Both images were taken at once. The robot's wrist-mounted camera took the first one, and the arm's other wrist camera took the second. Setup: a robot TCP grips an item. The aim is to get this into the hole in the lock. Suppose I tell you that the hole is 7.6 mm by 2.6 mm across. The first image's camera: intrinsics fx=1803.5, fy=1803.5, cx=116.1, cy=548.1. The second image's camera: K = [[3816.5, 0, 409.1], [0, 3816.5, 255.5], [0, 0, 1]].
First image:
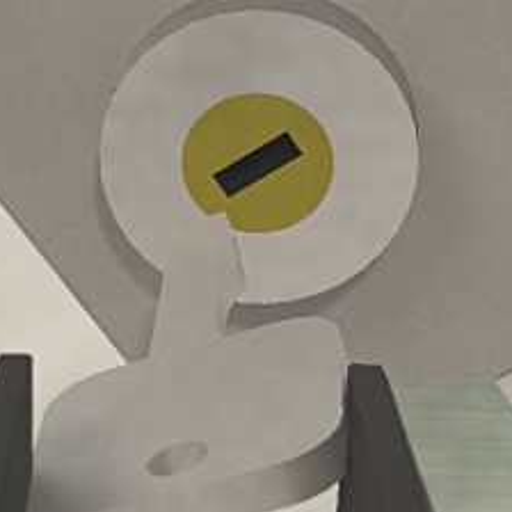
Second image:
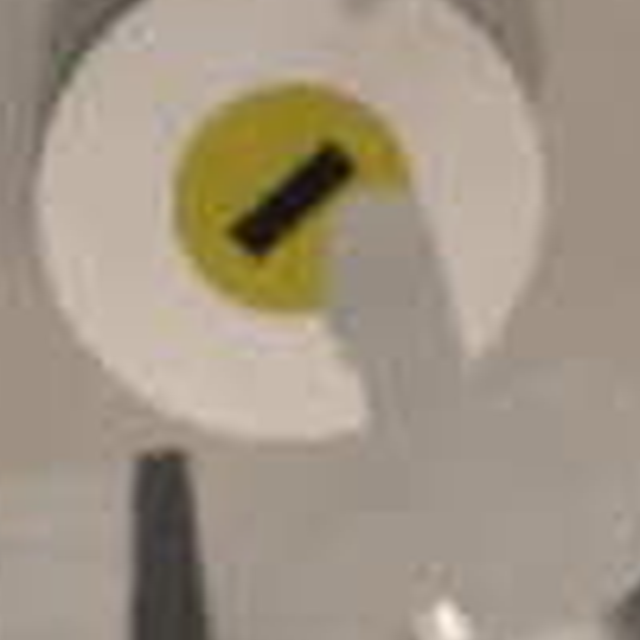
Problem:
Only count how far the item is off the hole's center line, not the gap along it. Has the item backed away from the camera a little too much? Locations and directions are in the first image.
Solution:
Yes

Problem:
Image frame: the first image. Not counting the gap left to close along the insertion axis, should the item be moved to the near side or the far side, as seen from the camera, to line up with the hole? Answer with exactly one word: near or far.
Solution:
near

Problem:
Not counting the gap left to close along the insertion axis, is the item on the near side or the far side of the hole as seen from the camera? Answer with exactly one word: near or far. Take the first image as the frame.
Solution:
far

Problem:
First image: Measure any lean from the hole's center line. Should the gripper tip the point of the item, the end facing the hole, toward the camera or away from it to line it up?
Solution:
Toward the camera

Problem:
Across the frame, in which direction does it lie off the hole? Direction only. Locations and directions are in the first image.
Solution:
left

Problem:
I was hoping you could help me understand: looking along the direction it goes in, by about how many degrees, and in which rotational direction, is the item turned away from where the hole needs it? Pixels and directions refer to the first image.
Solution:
15.9° clockwise

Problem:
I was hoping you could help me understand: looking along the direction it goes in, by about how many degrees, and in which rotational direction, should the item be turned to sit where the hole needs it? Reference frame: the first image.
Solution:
15.9° counterclockwise
